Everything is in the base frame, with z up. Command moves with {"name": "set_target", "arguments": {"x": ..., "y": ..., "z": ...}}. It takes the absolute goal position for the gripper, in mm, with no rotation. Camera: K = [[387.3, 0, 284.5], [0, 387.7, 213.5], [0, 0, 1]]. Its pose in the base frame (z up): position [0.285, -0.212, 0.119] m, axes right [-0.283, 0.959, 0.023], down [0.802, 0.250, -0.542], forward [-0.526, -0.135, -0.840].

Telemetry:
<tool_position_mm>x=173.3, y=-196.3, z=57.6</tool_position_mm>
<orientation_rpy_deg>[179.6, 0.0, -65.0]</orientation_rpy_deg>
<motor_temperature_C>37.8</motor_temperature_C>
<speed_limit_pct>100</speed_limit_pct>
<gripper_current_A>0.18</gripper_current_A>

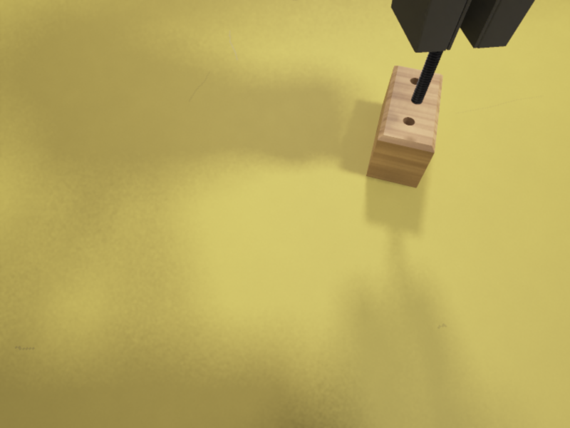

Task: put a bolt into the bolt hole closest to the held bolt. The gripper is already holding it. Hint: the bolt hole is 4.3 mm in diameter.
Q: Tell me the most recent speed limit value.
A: 100%
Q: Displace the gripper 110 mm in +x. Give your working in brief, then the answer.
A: Now at x=173.3, y=-196.3, z=57.6
Move by x=110.0, y=0.0, z=0.0
x: 173.3 + 110.0 = 283.3
y: -196.3 + 0.0 = -196.3
z: 57.6 + 0.0 = 57.6
Answer: {"name": "set_target", "arguments": {"x": 283.3, "y": -196.3, "z": 57.6}}
